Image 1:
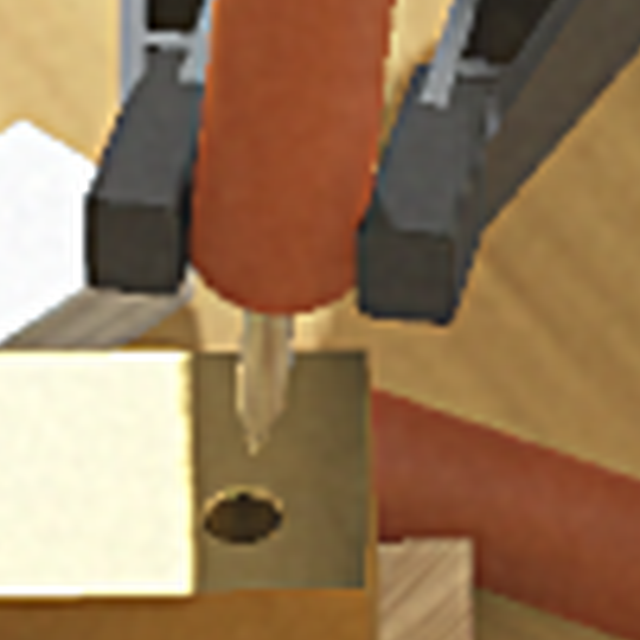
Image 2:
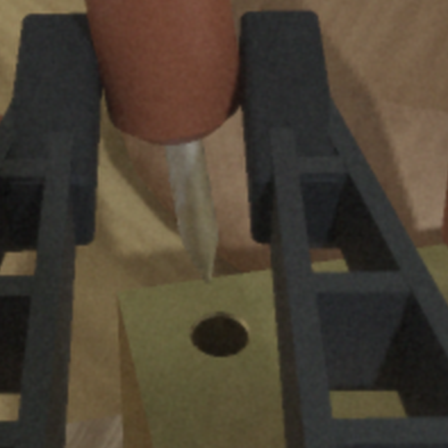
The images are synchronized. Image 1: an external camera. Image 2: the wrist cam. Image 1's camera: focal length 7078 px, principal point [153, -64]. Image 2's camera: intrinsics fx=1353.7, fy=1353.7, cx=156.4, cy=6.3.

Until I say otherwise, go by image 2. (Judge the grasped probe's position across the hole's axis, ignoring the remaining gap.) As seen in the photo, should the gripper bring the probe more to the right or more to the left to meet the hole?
It should bring it more to the right.
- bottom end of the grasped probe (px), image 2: [207, 281]
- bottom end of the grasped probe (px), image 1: [254, 450]
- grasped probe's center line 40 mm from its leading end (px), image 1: [297, 63]
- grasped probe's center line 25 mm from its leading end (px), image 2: [169, 63]
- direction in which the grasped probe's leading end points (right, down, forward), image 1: [-0.06, 0.73, 0.68]
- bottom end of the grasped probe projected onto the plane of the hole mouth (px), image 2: [207, 332]
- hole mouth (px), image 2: [220, 334]
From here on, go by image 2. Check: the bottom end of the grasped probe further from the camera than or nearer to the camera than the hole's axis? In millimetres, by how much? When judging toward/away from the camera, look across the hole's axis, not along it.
further, 0.1 mm
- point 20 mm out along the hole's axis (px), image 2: [222, 178]
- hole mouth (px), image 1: [242, 516]
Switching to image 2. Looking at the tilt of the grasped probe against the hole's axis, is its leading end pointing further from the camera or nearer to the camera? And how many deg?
nearer, 4°
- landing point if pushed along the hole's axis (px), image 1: [259, 519]
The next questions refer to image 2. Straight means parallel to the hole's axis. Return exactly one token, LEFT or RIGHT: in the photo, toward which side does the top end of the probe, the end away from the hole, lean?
LEFT
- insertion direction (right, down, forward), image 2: [0.02, 0.85, 0.52]
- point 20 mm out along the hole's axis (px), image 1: [229, 311]
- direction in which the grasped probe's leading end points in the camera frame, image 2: [0.16, 0.88, 0.45]
